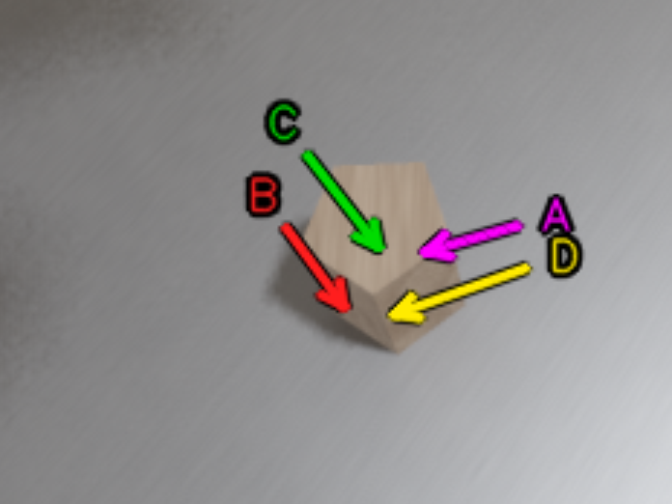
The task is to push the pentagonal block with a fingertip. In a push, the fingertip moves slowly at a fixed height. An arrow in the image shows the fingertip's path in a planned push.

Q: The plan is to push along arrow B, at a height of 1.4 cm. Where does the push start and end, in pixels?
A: From [286, 227] to [344, 306]

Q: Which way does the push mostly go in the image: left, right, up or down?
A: down

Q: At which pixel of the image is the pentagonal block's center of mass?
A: [389, 256]

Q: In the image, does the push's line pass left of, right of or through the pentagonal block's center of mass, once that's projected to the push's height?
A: Left of it

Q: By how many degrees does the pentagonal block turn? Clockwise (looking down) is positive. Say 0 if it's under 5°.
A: -35
